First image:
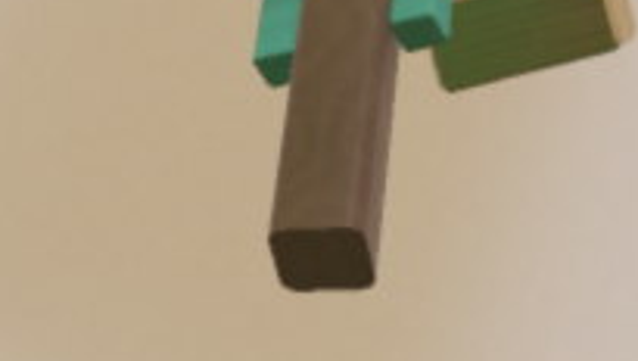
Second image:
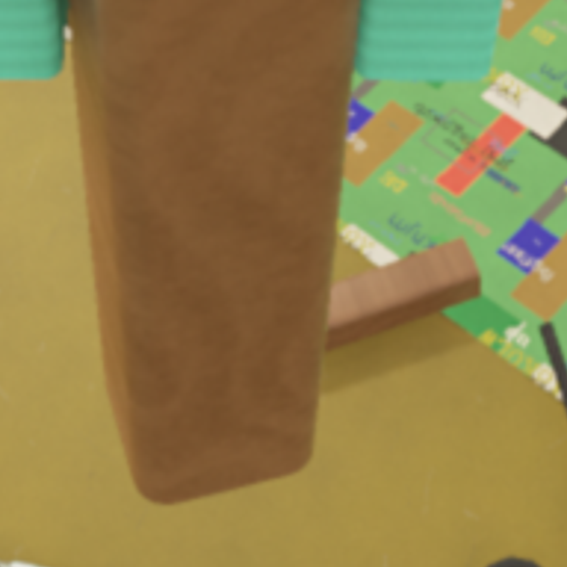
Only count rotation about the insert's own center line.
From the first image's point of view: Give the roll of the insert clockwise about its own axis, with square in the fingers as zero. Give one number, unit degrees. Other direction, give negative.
+16

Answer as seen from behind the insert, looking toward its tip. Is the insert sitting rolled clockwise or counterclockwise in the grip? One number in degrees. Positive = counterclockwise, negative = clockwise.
+16

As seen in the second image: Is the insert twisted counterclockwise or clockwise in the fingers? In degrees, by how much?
counterclockwise, 16°

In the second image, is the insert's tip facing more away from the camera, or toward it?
away

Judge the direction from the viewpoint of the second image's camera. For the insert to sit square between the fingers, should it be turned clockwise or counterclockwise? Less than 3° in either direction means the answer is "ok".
clockwise

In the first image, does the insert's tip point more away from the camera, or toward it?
toward
